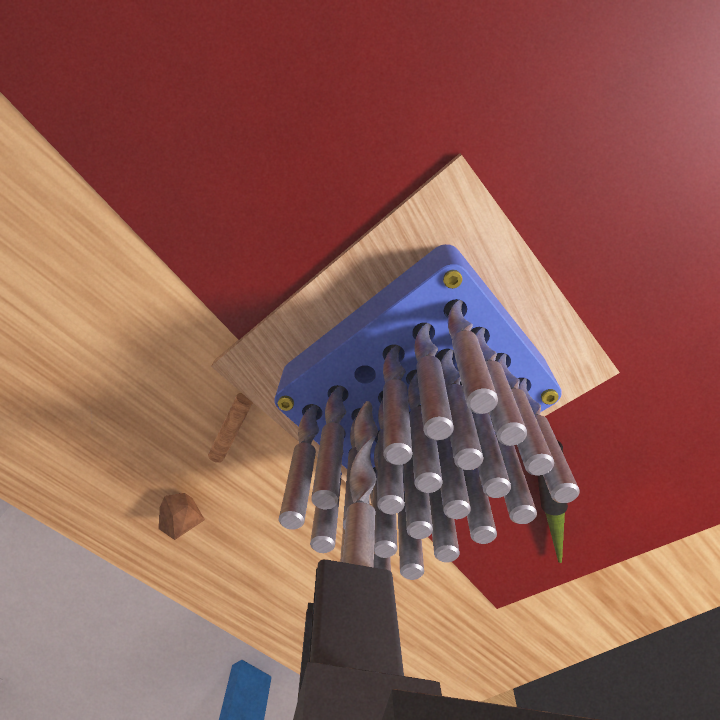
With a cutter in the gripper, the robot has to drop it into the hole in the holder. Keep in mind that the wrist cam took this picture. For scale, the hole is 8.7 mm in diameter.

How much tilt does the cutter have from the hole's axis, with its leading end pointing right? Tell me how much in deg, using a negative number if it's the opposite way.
1
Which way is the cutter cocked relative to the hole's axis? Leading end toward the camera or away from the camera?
Toward
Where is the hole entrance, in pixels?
(365, 374)
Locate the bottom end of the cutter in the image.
(367, 409)
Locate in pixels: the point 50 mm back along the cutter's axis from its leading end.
(360, 527)
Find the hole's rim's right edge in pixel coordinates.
(375, 375)
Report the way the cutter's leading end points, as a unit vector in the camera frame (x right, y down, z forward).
[0.05, -0.60, 0.80]
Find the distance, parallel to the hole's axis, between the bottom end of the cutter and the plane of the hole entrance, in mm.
23 mm
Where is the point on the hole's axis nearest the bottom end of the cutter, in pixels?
(363, 408)
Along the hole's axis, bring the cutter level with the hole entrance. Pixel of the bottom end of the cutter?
(368, 375)
